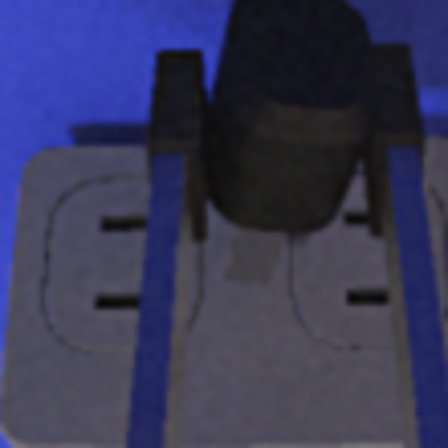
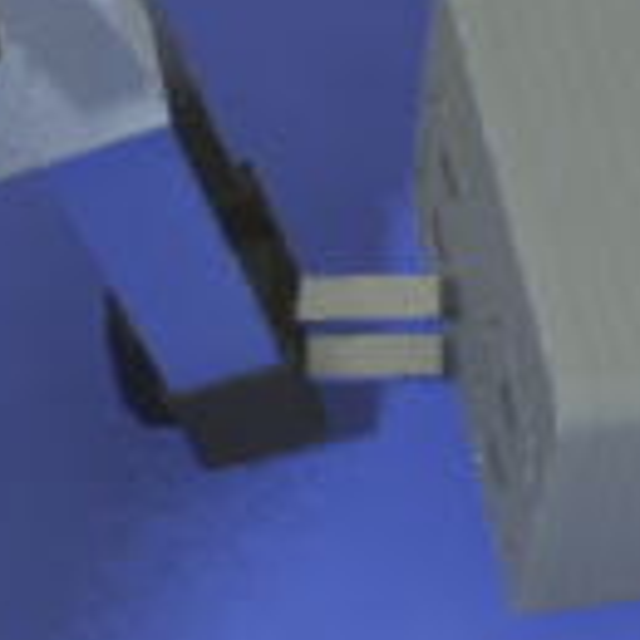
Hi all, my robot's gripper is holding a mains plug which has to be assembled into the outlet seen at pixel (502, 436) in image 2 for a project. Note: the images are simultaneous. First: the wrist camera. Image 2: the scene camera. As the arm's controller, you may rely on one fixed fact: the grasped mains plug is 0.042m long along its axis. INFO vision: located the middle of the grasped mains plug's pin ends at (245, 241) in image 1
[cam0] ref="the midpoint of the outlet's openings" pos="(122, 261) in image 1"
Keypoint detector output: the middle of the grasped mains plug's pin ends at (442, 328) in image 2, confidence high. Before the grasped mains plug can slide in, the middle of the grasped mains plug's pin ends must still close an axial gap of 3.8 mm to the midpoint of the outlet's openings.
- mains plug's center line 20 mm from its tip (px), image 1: (271, 158)
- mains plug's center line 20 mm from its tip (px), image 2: (286, 332)
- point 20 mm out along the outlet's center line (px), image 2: (344, 457)
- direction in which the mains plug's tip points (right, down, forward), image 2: [0.99, -0.01, -0.10]
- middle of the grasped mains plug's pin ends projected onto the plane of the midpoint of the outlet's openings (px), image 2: (471, 324)
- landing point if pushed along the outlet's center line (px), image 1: (246, 253)

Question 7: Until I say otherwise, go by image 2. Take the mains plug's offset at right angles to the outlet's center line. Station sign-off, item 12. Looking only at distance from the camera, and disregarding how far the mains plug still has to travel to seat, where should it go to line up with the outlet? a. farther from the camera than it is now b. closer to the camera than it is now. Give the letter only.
b

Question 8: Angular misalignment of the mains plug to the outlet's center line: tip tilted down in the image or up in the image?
down

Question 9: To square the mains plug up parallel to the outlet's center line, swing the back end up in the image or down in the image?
down

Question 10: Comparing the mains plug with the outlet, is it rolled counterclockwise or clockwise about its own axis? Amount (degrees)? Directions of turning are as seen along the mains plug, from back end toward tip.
0°

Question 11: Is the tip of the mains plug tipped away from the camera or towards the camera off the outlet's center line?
towards

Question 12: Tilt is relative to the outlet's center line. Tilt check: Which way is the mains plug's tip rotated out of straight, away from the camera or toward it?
The tip is rotated 13° toward the camera.

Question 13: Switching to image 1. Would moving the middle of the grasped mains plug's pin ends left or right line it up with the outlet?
left
